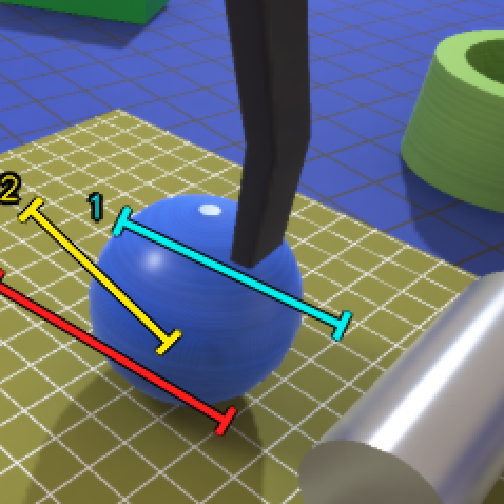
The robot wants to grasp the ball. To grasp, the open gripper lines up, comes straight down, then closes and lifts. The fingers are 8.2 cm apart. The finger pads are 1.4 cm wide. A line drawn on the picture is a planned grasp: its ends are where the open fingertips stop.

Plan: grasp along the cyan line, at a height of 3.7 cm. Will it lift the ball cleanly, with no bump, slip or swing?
Yes.
